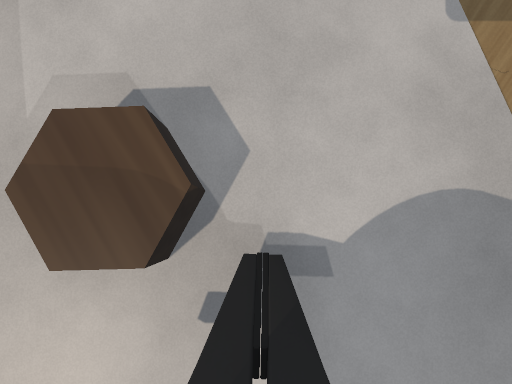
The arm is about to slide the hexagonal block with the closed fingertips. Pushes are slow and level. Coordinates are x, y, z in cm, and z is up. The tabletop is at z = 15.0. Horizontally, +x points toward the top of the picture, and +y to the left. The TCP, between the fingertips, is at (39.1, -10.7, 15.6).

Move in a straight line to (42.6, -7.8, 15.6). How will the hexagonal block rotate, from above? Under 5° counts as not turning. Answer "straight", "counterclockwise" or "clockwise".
counterclockwise

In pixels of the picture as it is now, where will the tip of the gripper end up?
(183, 169)
